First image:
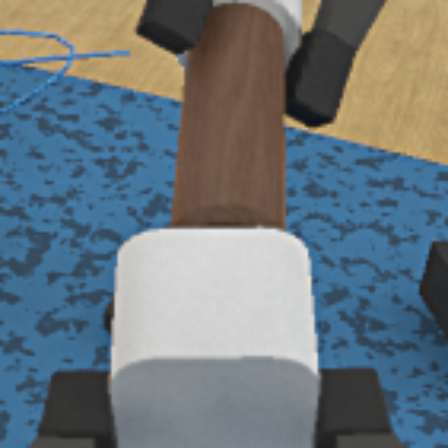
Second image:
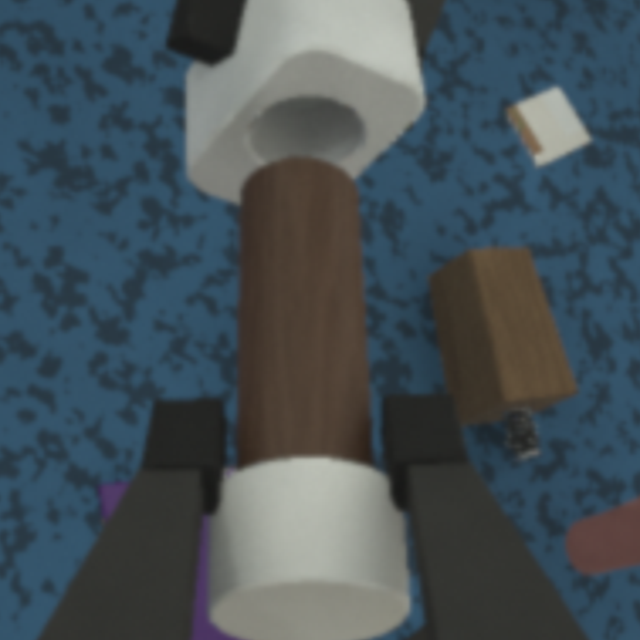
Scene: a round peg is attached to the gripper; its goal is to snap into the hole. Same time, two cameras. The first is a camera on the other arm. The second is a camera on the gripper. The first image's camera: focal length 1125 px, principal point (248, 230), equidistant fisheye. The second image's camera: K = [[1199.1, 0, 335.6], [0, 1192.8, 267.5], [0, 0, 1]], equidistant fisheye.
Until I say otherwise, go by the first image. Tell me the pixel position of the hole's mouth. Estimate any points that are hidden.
(213, 309)
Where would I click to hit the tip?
(226, 253)
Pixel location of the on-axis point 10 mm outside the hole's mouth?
(213, 262)
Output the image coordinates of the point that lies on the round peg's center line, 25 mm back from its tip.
(231, 151)
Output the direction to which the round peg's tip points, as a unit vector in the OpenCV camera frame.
[-0.02, 0.74, -0.68]
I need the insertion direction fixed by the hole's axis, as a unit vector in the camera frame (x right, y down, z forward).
[0.03, 0.74, -0.67]
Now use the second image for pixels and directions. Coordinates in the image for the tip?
(299, 187)
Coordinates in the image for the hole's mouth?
(306, 137)
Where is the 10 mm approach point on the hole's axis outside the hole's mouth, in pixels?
(310, 181)
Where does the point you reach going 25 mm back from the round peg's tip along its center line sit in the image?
(301, 309)
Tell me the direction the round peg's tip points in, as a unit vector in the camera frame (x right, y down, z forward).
[-0.03, -0.80, 0.60]
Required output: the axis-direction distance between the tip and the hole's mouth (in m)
0.0121
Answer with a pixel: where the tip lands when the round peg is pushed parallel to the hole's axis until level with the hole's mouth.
(294, 134)
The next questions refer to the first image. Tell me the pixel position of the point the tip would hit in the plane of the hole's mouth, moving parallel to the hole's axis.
(227, 310)
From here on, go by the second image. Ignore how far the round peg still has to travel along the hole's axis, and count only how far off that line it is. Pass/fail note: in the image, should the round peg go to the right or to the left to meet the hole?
To the right
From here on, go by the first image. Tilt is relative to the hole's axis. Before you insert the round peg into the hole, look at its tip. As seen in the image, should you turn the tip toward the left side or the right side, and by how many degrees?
The right side, 2.8 degrees
